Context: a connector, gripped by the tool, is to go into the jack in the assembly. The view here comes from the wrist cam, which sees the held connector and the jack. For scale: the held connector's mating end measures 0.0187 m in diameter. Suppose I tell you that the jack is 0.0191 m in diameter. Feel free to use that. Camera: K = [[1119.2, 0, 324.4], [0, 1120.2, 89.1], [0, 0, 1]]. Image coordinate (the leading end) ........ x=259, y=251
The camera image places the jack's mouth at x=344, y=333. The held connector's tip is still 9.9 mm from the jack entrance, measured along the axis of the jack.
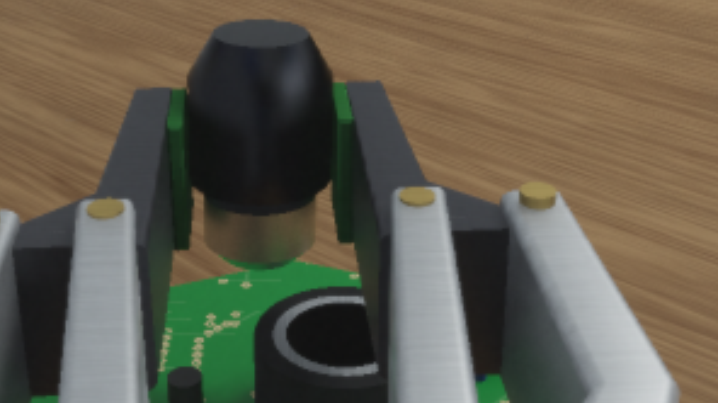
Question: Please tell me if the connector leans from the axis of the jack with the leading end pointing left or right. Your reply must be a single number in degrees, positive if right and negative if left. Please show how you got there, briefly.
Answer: Leading end at x=259, y=251
30 mm back along its center line: x=260, y=82
If it were straight, that would be at x=257, y=83
The difference has a component of 3.5 px right
At about 6.31 px/mm, that's 3.5 / 6.31 = 0.6 mm
Its back end leans asin(0.6 / 30) = 1° that way, so its leading end points left
Final answer: -1
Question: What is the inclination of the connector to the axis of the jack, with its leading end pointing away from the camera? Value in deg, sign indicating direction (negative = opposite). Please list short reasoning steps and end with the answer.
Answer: If it were straight, the connector would be seen about 61° from end-on
It's seen about 62° from end-on
Its back end leans 62 - 61 = 1° away from the camera, so its leading end points toward the camera
Final answer: -1
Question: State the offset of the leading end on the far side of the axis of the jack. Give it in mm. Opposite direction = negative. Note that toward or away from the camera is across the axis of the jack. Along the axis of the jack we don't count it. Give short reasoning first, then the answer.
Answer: Leading end at x=259, y=251, jack at x=344, y=333
Gap along the axis ≈ 9.9 mm
Pushed straight in, it lands at x=260, y=302
Its miss has a component of 31.7 px away from the camera
Scale that way ≈ 3.28 px/mm
Offset = 31.7 / 3.28 = 9.7 mm
Final answer: 9.7
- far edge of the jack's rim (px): x=342, y=302
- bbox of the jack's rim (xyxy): [286, 302, 402, 367]
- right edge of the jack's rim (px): x=402, y=333
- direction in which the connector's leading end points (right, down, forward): [-0.02, 0.94, 0.34]
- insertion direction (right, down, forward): [-0.01, 0.93, 0.36]
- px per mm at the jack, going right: 6.1
